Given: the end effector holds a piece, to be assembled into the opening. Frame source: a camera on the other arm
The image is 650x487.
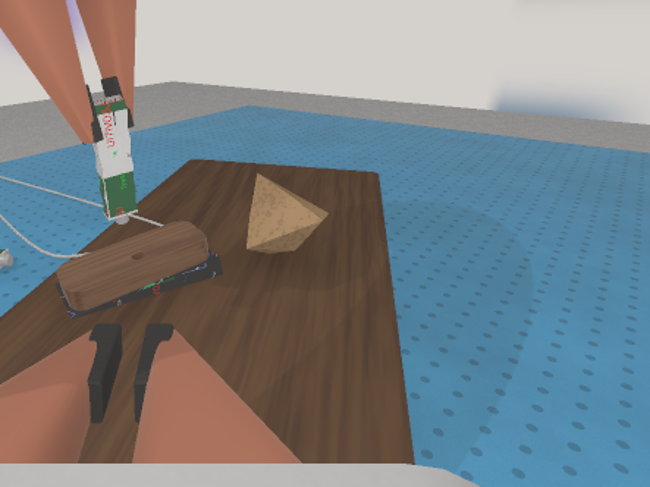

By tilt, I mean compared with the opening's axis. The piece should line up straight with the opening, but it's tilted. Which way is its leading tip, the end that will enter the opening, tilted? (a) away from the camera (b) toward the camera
a
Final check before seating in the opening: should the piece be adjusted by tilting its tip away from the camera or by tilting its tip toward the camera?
It should be adjusted by tilting its tip 11° toward the camera.
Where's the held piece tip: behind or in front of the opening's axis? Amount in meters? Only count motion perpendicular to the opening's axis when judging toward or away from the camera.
behind, 0.0025 m
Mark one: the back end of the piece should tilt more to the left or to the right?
left
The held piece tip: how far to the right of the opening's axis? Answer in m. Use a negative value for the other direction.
-0.0044
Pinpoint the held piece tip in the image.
(122,220)
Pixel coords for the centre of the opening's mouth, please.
(137,255)
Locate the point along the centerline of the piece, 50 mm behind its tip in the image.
(111,144)
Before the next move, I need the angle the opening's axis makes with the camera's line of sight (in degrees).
60 degrees
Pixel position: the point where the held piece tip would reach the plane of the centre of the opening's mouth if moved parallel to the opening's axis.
(130,255)
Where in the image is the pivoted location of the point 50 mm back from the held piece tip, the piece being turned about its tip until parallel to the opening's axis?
(102,139)
